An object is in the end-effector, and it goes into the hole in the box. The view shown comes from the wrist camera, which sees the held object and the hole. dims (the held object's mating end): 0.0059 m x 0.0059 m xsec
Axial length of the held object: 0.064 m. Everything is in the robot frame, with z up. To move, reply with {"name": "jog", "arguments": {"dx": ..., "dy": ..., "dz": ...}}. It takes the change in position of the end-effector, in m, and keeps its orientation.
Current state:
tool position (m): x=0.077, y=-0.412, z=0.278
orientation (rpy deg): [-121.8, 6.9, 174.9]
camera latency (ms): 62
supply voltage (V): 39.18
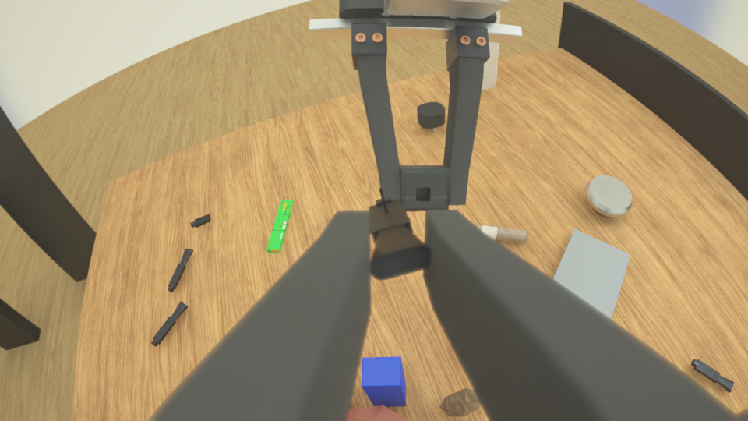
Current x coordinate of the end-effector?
0.077
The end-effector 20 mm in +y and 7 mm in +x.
{"name": "jog", "arguments": {"dx": 0.007, "dy": 0.020, "dz": 0.000}}
